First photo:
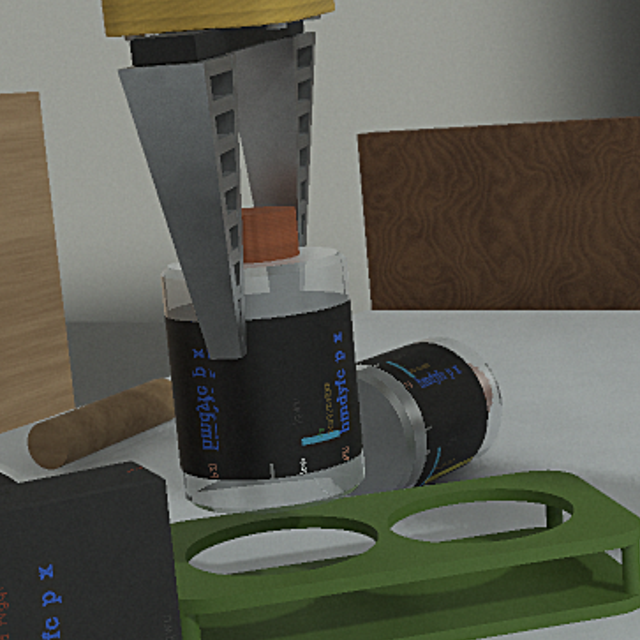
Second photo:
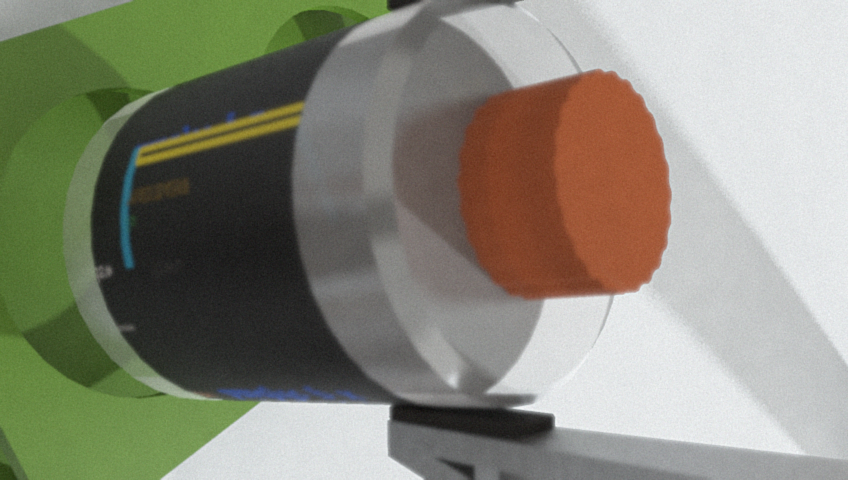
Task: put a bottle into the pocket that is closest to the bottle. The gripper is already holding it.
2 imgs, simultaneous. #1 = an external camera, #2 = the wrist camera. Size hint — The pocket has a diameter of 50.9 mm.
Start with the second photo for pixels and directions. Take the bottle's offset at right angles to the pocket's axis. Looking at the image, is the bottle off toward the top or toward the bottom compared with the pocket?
It's off toward the bottom of the image.
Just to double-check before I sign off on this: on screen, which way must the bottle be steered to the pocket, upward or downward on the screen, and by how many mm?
Upward, 2 mm
